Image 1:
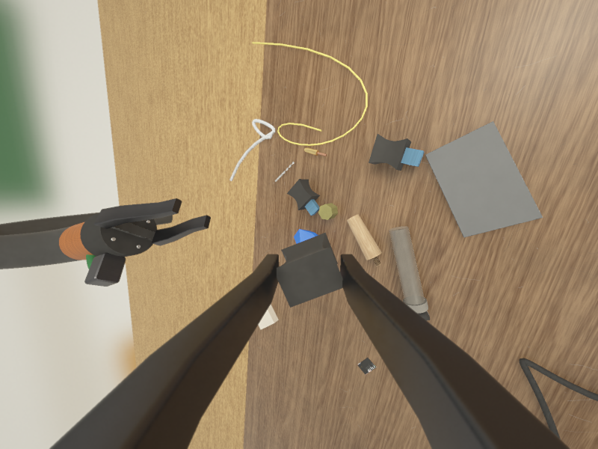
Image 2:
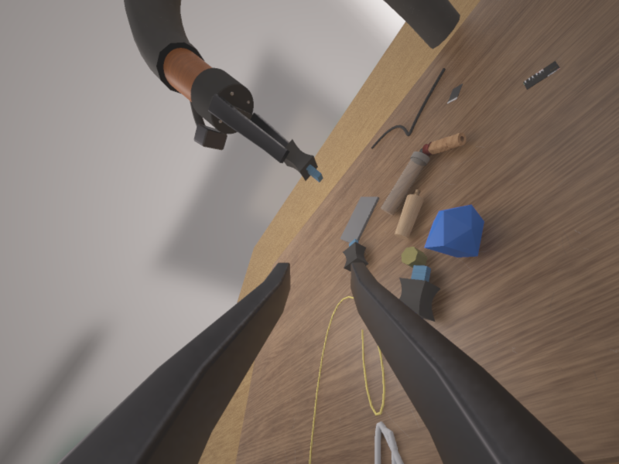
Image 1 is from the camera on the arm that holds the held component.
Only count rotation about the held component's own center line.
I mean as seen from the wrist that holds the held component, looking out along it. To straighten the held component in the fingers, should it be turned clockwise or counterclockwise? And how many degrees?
22° clockwise
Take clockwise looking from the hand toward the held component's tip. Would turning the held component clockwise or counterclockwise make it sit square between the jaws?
Clockwise
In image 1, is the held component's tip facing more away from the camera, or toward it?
Away
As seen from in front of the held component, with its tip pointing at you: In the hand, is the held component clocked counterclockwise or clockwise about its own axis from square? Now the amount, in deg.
22° clockwise
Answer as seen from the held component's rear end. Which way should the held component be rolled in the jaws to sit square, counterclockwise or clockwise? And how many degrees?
22° clockwise
